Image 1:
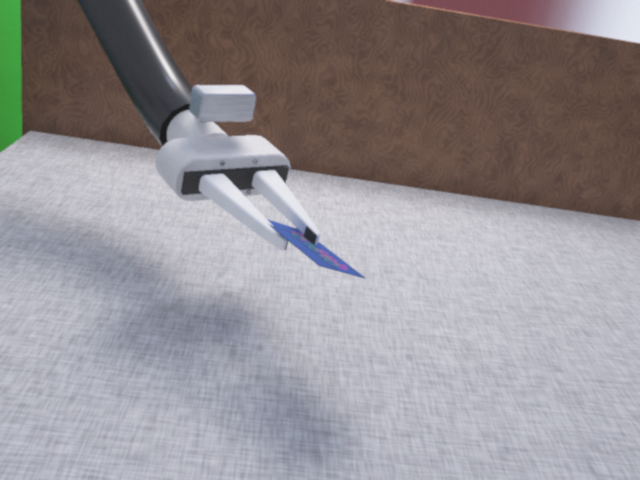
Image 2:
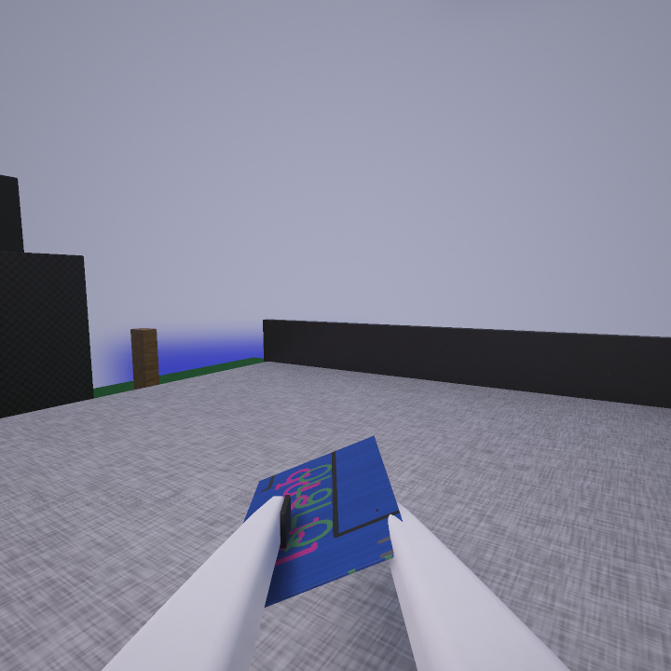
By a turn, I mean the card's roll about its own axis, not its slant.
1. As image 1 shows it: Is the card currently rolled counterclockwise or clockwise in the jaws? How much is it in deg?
21° clockwise

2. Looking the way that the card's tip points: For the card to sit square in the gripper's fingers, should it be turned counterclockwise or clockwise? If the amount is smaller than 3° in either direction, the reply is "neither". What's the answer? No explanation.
Clockwise
